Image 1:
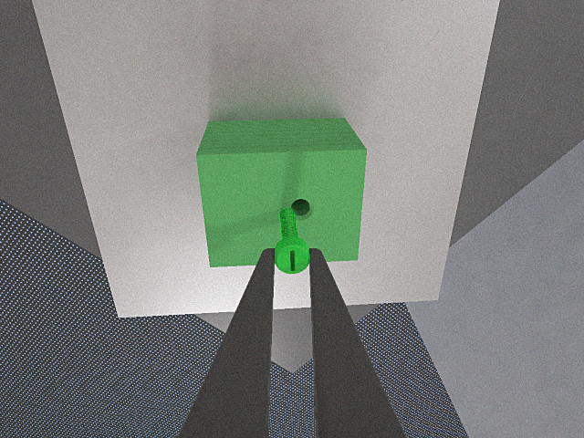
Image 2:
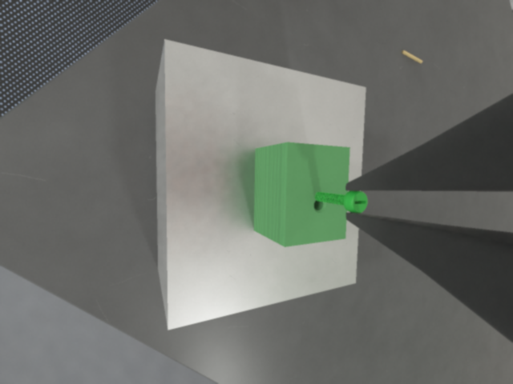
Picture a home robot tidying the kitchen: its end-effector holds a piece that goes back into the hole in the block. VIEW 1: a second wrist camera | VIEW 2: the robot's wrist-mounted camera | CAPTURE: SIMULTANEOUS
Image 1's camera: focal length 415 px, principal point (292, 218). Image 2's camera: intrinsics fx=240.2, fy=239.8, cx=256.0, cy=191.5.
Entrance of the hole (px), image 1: (300, 209)
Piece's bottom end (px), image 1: (286, 214)
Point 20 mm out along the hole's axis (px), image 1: (307, 241)
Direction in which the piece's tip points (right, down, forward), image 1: [-0.07, -0.48, 0.88]
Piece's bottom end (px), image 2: (318, 196)
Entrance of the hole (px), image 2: (320, 205)
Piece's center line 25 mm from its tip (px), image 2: (357, 201)
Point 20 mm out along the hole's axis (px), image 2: (349, 210)
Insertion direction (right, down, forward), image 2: [-0.43, -0.08, 0.90]
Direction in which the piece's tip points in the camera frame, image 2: [-0.43, -0.08, 0.90]
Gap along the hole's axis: 0.2 mm
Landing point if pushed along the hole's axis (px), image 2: (318, 196)
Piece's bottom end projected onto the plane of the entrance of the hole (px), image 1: (286, 213)

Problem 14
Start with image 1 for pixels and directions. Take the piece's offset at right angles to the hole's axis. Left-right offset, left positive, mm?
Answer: 4.7 mm

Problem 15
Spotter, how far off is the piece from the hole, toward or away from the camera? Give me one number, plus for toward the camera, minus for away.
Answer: -0.9 mm

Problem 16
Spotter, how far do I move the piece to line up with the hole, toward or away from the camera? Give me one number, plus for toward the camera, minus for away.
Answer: +0.9 mm
